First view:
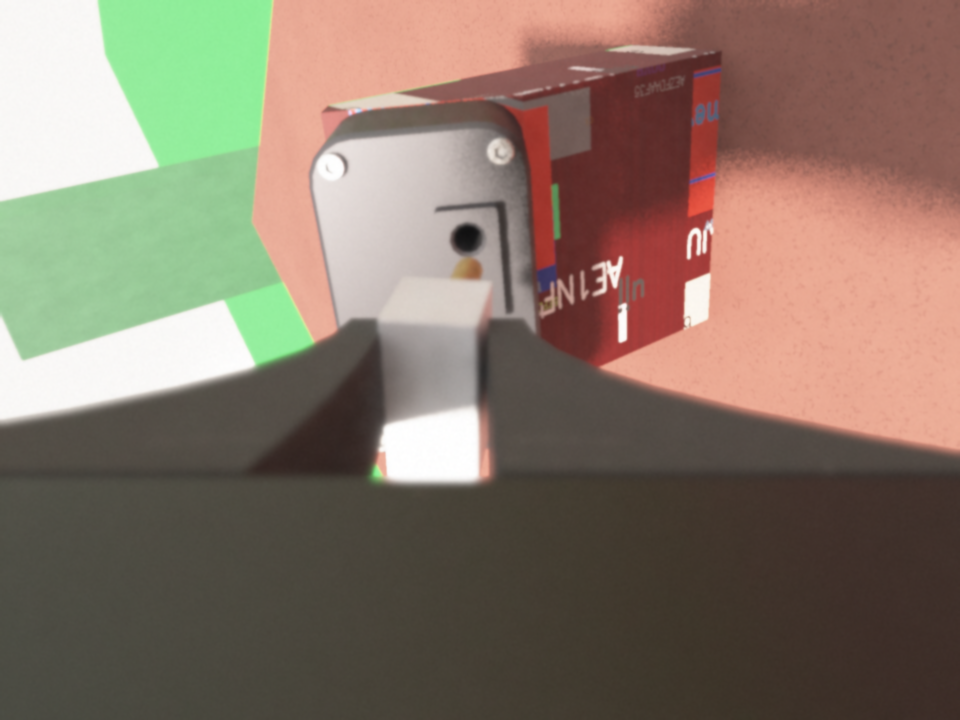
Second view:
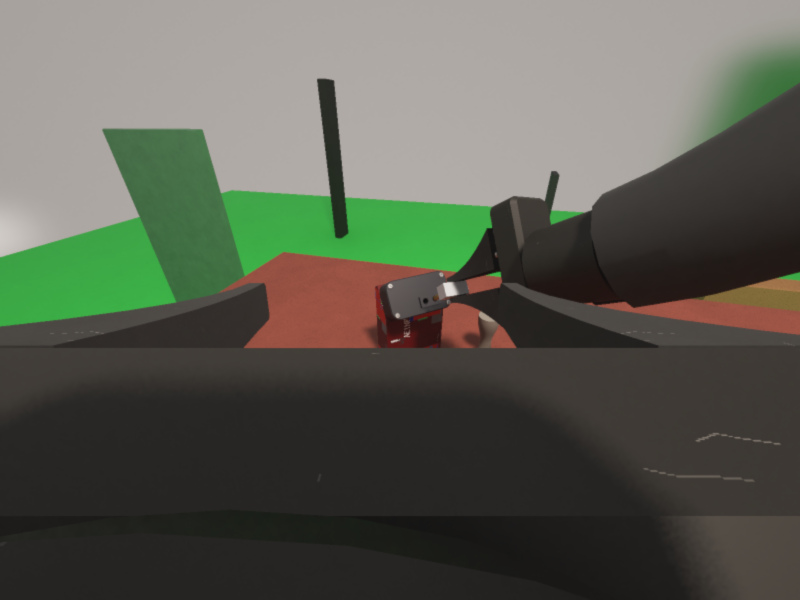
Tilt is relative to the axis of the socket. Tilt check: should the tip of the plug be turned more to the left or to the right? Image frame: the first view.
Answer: left
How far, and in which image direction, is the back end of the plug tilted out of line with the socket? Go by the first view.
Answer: 8° to the left
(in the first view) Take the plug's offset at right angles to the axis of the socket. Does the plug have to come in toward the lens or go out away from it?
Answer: out
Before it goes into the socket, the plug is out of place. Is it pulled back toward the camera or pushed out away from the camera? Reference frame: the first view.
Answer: Pulled back
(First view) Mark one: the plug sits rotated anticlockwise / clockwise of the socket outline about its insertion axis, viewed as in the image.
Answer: clockwise
